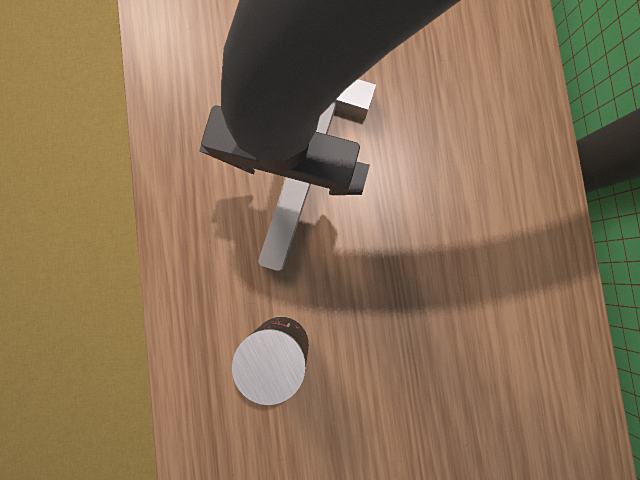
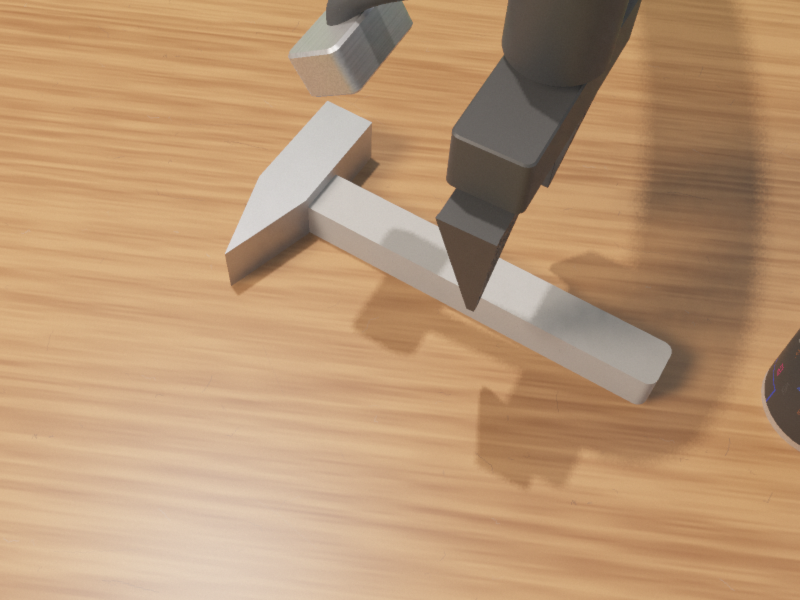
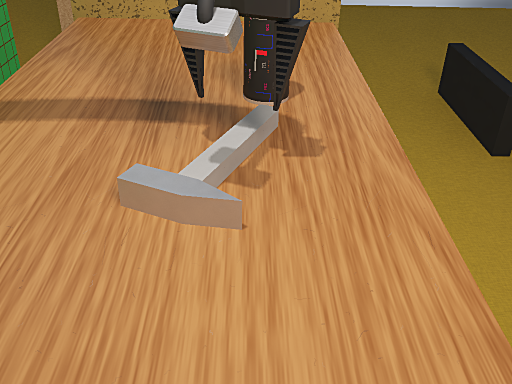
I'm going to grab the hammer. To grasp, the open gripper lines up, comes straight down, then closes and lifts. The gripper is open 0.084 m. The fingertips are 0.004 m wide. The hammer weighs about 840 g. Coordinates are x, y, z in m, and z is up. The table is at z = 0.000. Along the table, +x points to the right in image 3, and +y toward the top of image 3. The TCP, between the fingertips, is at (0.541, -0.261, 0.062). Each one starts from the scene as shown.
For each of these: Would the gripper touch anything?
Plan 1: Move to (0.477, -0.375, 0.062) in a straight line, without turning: No.
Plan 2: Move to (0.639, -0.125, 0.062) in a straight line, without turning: Yes.
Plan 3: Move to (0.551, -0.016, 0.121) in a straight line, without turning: Yes.
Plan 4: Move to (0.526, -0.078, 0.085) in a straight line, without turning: Yes.
